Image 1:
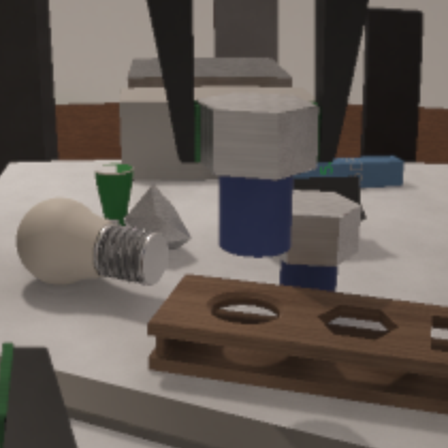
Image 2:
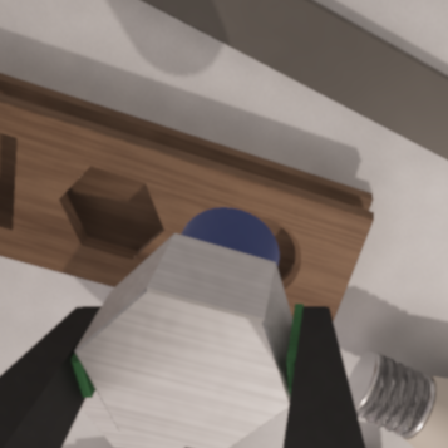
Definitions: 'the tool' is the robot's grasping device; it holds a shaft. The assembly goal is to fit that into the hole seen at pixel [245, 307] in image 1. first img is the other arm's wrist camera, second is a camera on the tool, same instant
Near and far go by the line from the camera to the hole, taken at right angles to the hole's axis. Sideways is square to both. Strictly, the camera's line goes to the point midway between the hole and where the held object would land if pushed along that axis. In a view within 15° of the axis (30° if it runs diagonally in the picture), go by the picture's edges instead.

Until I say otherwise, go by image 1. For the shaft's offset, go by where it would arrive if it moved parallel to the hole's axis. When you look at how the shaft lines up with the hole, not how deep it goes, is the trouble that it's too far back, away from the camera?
No

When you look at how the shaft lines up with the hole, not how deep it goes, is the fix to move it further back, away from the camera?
Yes

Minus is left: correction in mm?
-2.6 mm

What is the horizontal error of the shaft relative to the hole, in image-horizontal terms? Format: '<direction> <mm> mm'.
right 2.6 mm

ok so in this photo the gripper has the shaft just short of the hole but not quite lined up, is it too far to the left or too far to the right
too far to the right
